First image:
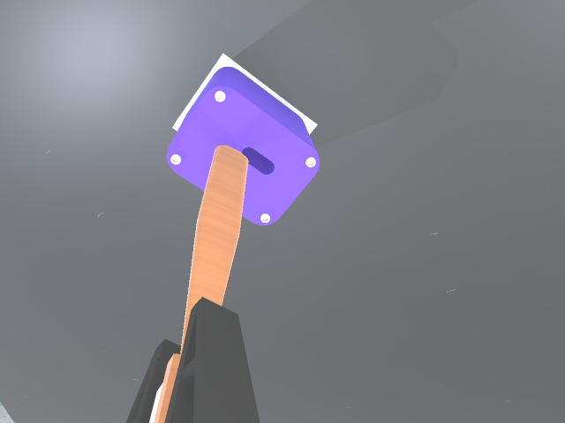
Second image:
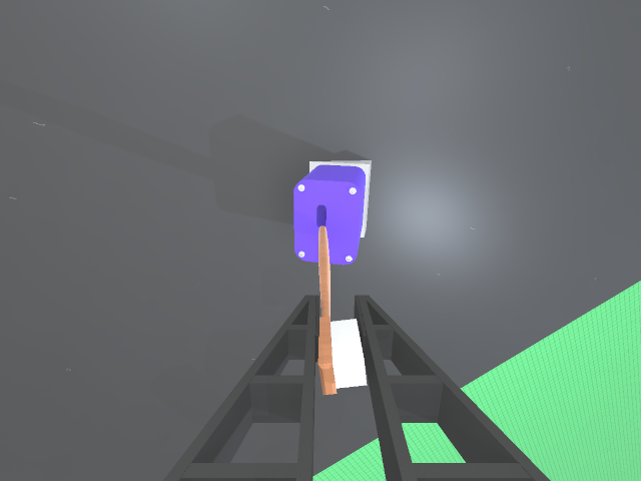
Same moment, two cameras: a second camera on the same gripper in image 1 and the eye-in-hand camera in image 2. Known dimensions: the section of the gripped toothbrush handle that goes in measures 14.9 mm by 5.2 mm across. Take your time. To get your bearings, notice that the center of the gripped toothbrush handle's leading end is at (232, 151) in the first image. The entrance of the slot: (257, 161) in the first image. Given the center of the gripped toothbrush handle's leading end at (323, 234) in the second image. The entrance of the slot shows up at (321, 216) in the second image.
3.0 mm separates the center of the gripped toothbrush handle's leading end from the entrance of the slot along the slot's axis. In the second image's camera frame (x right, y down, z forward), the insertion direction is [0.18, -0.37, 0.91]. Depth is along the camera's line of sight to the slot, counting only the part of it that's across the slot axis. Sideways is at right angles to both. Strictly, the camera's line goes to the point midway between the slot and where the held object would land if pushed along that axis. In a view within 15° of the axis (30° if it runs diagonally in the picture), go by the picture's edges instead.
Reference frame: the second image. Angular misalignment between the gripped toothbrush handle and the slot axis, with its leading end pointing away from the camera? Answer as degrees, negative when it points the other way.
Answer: 7
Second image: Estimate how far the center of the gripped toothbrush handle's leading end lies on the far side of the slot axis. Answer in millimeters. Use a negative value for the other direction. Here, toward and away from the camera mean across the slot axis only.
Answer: 10
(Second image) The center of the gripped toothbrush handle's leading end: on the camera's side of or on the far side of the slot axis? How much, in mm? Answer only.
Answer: 10 mm to the far side
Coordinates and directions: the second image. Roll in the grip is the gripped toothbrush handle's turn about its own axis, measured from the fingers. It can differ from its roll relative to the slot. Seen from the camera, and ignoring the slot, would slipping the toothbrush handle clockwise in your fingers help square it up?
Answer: Yes
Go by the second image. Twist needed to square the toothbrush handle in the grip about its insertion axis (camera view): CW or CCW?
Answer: CW
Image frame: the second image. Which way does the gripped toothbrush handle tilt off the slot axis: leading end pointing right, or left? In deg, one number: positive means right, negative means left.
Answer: -8
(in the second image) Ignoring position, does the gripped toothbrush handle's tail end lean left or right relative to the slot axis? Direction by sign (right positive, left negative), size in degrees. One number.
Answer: 8
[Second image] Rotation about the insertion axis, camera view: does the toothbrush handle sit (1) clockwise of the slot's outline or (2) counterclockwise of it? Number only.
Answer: 2
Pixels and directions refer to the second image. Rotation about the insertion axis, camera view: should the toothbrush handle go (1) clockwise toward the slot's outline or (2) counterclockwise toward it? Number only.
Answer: 1
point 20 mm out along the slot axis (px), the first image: (258, 176)
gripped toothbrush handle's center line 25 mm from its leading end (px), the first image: (226, 182)
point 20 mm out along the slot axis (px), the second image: (315, 226)
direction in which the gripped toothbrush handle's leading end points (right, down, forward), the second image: [0.00, -0.33, 0.94]
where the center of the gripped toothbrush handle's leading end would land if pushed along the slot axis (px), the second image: (324, 233)
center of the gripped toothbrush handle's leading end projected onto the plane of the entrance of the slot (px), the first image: (232, 149)
